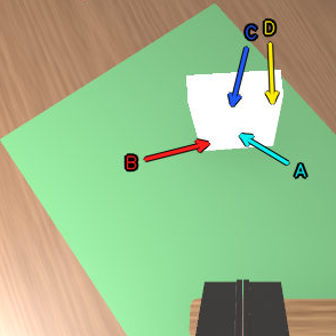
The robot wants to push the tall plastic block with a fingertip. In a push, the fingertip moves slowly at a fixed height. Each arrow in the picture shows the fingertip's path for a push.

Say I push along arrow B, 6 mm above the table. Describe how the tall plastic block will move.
It slides along with almost no turn.
